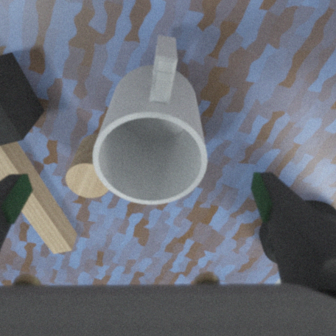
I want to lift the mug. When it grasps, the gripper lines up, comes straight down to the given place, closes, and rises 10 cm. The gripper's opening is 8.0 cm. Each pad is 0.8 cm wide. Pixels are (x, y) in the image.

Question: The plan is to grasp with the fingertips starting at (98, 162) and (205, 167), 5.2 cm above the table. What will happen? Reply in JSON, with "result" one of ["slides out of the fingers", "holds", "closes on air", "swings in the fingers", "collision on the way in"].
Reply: {"result": "holds"}
